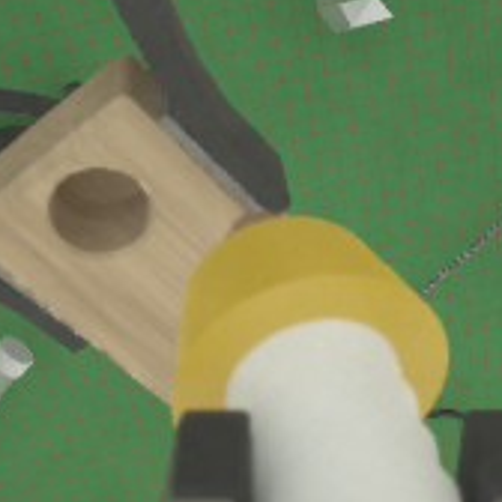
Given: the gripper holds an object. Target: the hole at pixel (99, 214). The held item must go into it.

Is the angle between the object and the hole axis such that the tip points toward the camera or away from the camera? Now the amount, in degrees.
Away, 1°
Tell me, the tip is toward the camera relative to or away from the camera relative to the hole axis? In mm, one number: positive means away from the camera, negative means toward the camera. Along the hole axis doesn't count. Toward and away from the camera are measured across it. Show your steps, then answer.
Tip at x=256, y=233, hole at x=99, y=214
Gap along the axis ≈ 16.0 mm
Pushed straight in, it lands at x=250, y=180
Its miss has a component of 32.0 px toward the camera
Scale that way ≈ 4.84 px/mm
Offset = 32.0 / 4.84 = 6.6 mm
Answer: -6.6
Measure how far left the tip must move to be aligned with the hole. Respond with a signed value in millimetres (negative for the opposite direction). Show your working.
Tip at x=256, y=233, hole at x=99, y=214
Gap along the axis ≈ 16.0 mm
Pushed straight in, it lands at x=250, y=180
Its miss has a component of 151.3 px right
Scale that way ≈ 5.81 px/mm
Offset = 151.3 / 5.81 = 26.0 mm
Answer: 26.0
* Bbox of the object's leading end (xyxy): [228, 210, 284, 256]
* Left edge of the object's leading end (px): x=228, y=236
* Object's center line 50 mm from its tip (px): x=340, y=464
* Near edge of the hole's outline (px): x=96, y=170
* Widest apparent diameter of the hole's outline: 103 px
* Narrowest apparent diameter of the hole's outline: 85 px
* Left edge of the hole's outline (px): x=47, y=216
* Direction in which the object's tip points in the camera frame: [-0.25, -0.69, 0.68]
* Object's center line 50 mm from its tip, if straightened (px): x=285, y=472
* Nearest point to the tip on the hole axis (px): x=94, y=270
